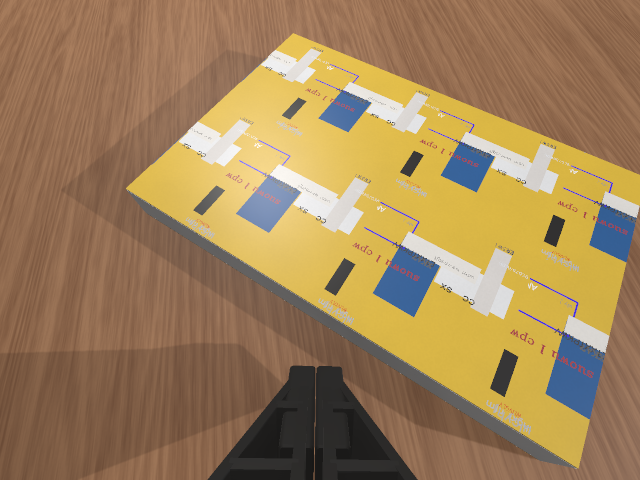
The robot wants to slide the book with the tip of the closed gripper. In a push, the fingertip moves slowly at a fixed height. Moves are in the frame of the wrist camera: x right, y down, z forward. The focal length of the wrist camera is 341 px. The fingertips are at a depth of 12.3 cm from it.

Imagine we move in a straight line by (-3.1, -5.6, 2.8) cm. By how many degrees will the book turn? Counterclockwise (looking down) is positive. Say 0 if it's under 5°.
-13
